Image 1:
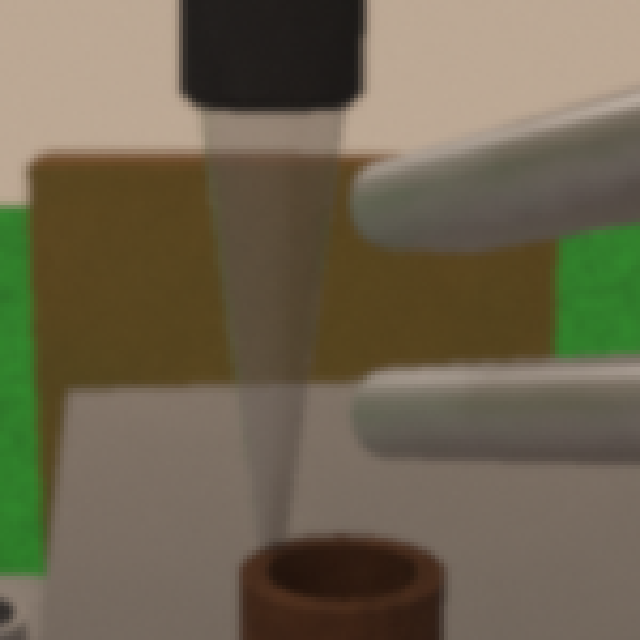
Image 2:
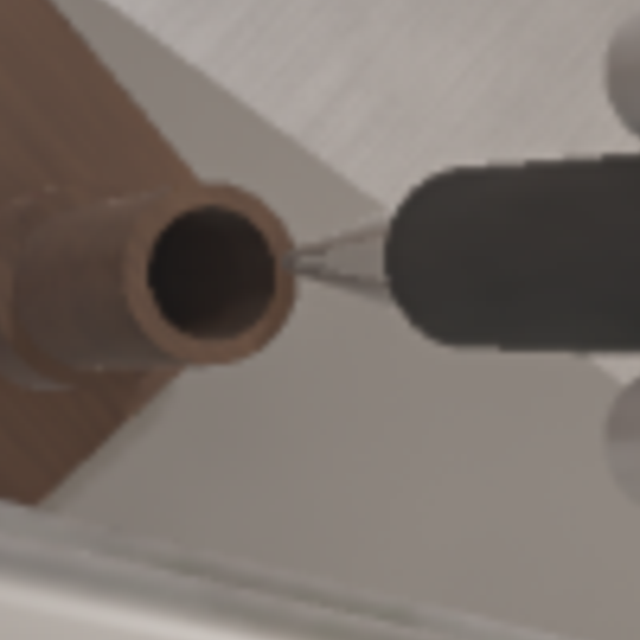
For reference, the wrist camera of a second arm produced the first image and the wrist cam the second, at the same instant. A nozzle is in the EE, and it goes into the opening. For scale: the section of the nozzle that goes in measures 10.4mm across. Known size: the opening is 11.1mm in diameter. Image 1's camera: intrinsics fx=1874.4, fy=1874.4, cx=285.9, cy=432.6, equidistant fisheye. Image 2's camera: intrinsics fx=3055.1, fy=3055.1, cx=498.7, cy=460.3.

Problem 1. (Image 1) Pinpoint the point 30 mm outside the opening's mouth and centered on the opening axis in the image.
(343, 160)
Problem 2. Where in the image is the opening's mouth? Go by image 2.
(212, 273)
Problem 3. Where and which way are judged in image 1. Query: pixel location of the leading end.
(271, 545)
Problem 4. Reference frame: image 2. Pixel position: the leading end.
(293, 261)
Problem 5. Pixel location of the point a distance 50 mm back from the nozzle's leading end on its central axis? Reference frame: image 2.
(568, 255)
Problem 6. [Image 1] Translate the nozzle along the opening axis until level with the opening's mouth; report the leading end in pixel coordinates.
(271, 547)
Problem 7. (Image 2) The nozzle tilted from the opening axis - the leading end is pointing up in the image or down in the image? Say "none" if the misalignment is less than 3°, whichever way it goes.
none
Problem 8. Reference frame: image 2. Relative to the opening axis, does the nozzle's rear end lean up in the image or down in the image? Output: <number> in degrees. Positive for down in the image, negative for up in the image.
2
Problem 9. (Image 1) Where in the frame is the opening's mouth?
(342, 570)
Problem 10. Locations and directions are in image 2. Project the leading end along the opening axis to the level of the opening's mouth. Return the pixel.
(292, 261)
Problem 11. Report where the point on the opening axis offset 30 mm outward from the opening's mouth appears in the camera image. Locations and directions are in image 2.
(345, 258)
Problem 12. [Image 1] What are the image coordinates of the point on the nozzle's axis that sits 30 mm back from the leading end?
(272, 145)
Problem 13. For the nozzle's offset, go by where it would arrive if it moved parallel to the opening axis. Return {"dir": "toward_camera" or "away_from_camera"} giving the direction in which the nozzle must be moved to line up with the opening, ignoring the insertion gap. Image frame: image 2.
{"dir": "toward_camera"}
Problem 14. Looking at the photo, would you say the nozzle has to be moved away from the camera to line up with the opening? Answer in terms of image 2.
No
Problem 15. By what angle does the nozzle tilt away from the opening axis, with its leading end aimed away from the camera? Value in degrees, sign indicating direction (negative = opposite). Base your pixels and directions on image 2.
-1
